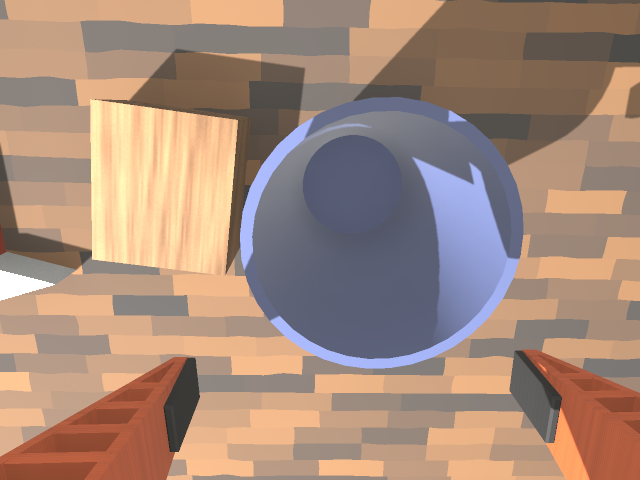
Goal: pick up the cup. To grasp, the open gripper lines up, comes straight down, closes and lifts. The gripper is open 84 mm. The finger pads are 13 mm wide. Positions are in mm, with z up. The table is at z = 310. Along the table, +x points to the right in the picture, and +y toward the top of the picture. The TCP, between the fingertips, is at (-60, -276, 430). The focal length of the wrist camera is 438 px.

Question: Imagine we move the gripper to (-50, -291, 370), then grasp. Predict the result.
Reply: It slips out as the fingers close.

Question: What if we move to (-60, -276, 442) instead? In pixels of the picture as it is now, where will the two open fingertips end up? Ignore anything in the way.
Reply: (185, 407) and (532, 399)

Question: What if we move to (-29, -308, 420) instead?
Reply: (313, 446) and (580, 439)

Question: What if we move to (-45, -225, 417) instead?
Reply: (252, 178) and (571, 172)
